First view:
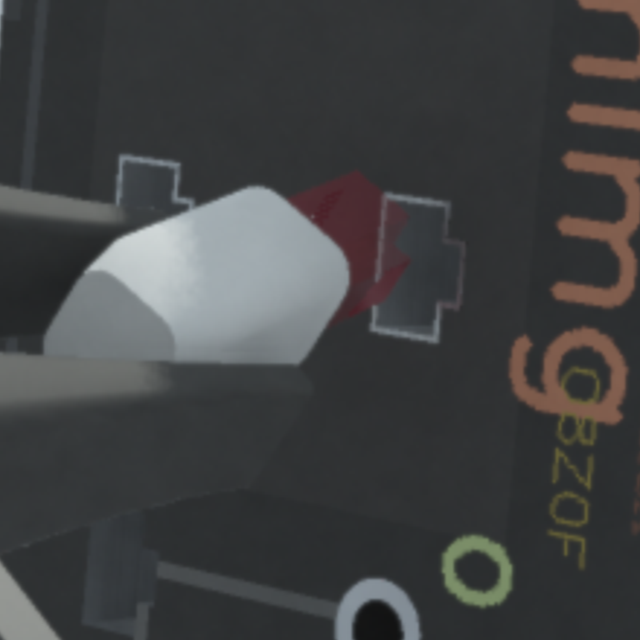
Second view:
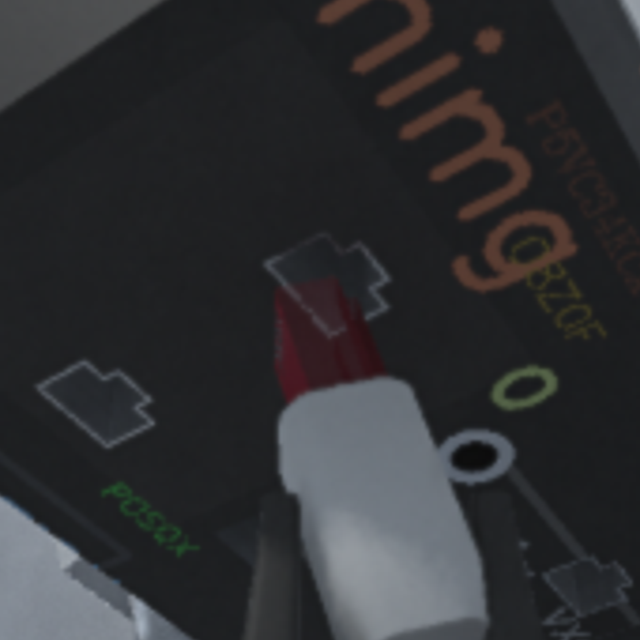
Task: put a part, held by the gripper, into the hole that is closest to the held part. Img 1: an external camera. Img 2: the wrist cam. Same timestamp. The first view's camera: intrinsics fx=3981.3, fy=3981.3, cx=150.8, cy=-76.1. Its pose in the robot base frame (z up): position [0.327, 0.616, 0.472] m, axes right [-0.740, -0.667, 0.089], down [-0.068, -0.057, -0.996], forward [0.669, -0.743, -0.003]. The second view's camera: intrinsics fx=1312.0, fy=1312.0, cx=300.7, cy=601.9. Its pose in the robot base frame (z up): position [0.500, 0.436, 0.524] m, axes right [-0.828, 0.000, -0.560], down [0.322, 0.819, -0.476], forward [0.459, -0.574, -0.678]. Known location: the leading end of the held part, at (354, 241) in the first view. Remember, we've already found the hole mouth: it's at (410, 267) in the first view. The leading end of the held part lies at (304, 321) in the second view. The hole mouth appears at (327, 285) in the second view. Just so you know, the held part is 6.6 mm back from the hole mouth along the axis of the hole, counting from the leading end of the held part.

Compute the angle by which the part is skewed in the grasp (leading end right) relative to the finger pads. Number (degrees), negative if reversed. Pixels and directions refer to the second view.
-15
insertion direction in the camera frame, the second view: [0.00, -0.82, 0.57]
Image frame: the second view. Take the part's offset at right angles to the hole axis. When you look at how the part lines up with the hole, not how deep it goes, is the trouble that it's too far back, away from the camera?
No
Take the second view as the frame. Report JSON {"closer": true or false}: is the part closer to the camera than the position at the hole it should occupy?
{"closer": true}
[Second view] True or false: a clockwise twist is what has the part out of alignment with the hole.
True
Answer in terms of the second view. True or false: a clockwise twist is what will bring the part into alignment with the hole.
False
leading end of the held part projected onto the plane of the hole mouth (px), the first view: (399, 240)
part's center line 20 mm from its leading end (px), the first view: (243, 289)
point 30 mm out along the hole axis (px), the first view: (195, 269)
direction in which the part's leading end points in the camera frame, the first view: [0.52, -0.14, 0.84]
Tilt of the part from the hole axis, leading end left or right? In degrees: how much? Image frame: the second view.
15 degrees left
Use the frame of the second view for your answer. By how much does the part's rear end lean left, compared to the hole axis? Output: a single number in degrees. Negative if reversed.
-15
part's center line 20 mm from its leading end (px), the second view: (357, 467)
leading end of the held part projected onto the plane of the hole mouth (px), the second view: (304, 278)
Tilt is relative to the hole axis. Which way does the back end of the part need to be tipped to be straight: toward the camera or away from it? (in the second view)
The back end needs to be tipped toward the camera.
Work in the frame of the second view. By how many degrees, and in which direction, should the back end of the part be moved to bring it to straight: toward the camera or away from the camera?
3°, toward the camera
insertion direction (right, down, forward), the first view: [0.67, 0.06, 0.74]
